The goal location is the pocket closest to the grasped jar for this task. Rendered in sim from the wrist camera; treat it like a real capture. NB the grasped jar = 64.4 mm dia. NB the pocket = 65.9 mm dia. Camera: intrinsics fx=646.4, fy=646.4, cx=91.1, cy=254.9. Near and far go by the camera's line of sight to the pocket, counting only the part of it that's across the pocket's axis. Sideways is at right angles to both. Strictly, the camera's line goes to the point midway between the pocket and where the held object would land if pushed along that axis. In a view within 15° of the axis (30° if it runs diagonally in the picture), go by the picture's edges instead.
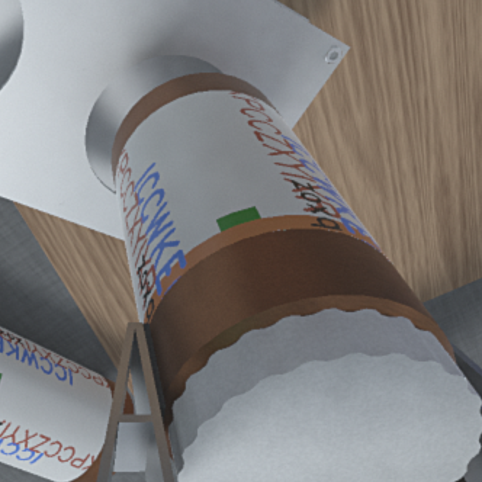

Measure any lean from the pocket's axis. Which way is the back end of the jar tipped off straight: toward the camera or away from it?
The back end is tipped toward the camera.

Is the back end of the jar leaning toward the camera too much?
Yes

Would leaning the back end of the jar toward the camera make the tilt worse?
Yes

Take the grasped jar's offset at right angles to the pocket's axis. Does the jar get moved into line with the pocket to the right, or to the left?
left

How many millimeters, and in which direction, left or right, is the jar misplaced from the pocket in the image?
6.2 mm, right

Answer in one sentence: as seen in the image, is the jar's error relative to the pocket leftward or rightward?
Its error is rightward.

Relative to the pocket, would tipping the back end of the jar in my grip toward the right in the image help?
Yes
